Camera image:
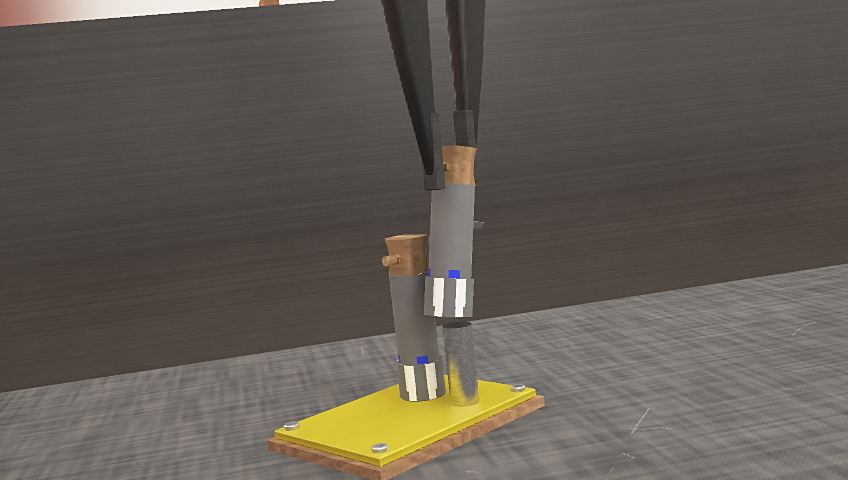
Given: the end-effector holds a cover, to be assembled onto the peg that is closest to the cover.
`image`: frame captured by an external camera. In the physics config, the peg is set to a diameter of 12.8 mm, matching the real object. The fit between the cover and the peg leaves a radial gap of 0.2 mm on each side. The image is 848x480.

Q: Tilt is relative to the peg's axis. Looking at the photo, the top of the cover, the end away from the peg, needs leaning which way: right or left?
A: left
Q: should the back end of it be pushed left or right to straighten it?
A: left
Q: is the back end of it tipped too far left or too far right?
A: right
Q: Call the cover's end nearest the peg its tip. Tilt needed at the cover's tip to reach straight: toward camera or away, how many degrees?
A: Away, 7°
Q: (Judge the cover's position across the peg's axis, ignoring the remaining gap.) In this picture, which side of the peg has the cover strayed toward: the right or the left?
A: It has strayed toward the left.
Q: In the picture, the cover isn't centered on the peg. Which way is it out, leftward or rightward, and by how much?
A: Leftward, 3 mm
